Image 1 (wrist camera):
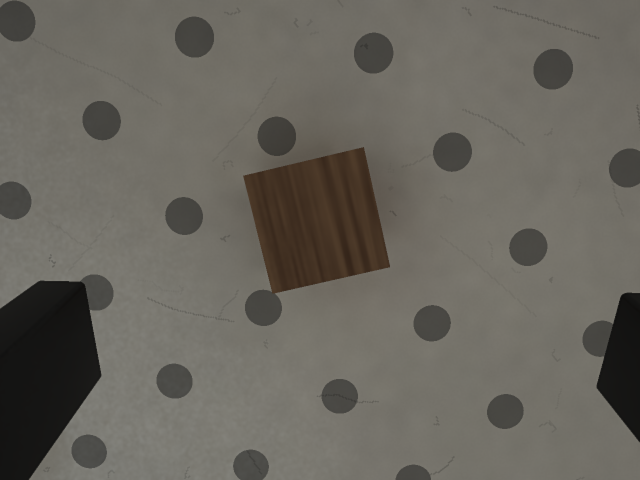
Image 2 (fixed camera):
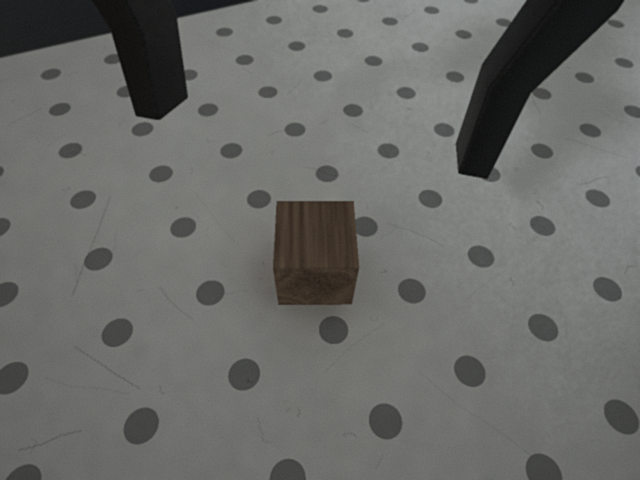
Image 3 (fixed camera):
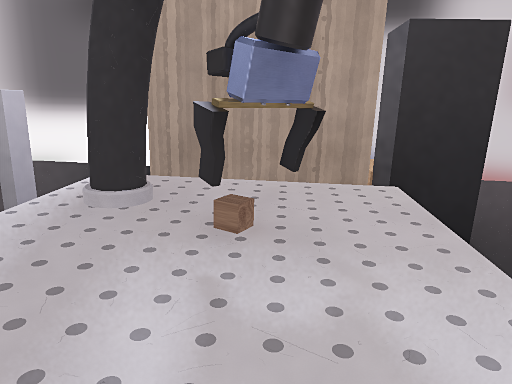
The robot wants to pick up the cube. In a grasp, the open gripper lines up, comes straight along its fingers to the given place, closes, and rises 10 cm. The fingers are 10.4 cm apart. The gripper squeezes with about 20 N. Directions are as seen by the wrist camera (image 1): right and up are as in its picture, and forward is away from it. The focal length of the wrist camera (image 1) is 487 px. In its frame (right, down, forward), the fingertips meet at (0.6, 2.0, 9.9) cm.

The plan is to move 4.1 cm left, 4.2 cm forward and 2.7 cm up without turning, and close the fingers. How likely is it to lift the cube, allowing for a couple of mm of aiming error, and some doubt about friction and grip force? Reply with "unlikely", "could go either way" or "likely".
could go either way

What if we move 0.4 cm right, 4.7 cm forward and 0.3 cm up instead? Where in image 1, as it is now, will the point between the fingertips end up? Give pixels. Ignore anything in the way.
(353, 297)

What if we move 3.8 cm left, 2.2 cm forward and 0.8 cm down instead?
(192, 351)

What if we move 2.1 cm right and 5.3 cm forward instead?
(406, 303)
